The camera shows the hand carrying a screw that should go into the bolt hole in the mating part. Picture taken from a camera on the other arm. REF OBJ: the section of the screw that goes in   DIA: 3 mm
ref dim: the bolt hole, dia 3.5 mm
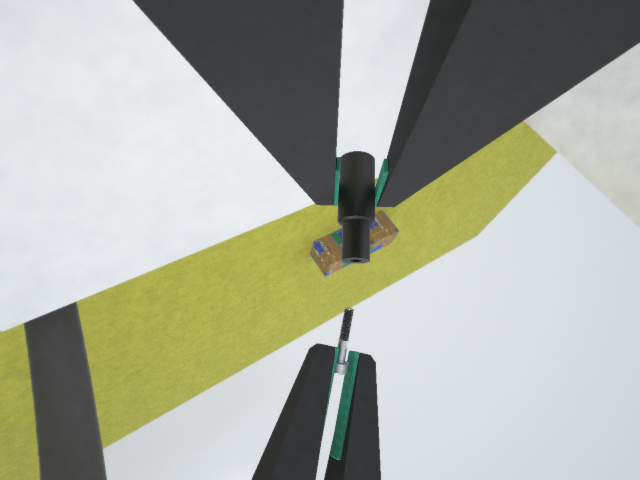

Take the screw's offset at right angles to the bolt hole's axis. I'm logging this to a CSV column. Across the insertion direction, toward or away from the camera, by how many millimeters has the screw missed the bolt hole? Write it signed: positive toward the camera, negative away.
4

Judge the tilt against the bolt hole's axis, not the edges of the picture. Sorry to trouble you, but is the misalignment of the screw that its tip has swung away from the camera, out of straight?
No

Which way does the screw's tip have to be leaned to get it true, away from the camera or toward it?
Away

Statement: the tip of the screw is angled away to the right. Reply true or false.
true

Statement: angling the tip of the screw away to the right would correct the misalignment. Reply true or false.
false

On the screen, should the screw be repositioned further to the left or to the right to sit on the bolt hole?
It should be repositioned further to the right.

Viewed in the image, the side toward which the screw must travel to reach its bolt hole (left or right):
Right
